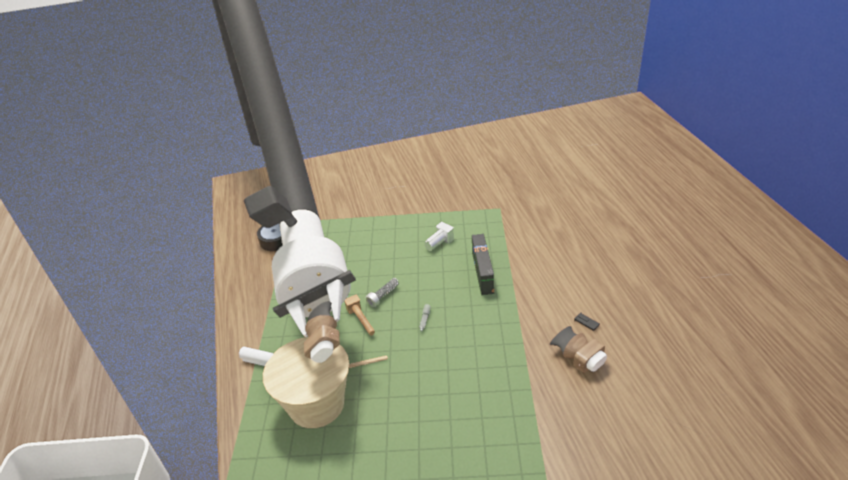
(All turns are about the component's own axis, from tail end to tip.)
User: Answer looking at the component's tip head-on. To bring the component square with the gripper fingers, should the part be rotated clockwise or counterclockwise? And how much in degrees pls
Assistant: clockwise, 27.7 degrees

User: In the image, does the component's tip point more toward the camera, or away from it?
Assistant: toward

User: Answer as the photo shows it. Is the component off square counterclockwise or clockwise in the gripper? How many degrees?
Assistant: counterclockwise, 27.7 degrees

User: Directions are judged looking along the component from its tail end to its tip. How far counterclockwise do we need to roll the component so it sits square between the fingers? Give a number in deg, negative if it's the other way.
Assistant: 27.7
